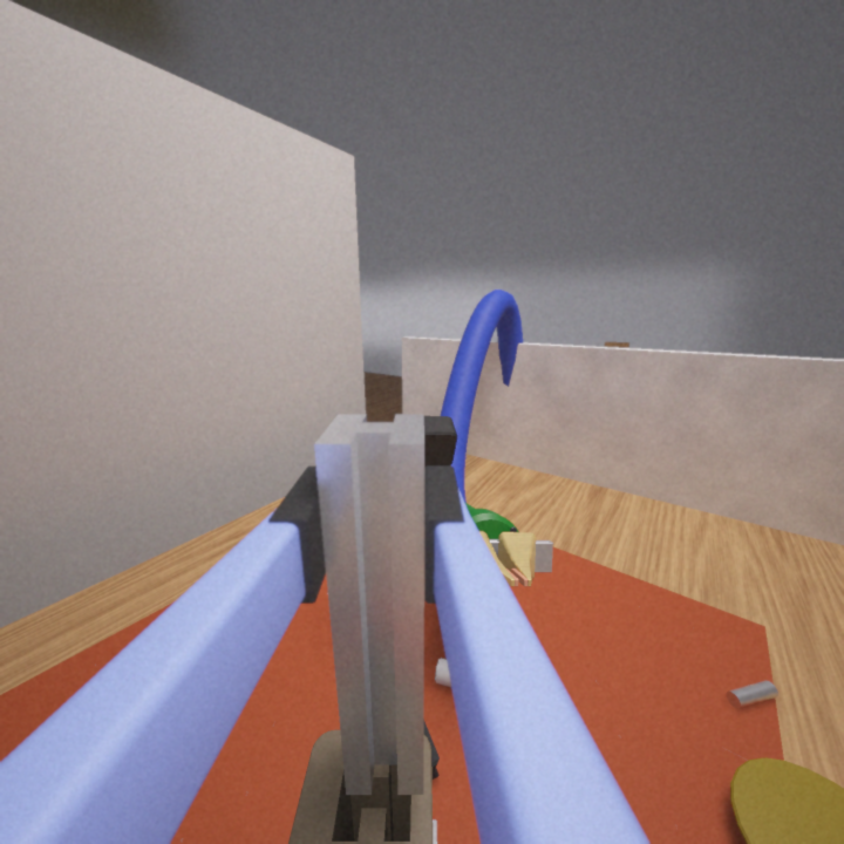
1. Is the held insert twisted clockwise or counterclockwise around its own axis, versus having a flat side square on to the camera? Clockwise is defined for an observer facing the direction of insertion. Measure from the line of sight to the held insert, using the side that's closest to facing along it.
Clockwise
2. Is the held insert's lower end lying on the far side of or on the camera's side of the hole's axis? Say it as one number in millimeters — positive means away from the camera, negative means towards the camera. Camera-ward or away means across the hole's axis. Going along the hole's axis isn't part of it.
+4
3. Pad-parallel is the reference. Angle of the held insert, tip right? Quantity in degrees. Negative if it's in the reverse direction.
0
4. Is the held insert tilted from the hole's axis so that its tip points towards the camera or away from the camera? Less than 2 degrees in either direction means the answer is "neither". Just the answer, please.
neither
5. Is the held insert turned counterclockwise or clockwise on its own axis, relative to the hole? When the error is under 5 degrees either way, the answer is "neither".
neither
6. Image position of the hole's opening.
[375, 792]
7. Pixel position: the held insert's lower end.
[388, 750]
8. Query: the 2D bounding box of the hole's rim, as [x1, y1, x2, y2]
[331, 751, 412, 841]
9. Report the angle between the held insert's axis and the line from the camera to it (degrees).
32
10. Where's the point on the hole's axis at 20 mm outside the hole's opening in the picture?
[373, 750]
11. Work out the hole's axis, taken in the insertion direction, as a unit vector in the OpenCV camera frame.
[0.00, 0.96, 0.29]
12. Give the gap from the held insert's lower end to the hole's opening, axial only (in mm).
13
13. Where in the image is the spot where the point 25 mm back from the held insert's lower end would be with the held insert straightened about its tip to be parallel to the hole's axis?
[386, 695]
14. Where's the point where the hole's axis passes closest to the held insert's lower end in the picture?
[374, 766]
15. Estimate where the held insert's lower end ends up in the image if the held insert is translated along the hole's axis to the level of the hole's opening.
[389, 775]
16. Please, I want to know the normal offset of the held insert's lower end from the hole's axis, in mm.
6
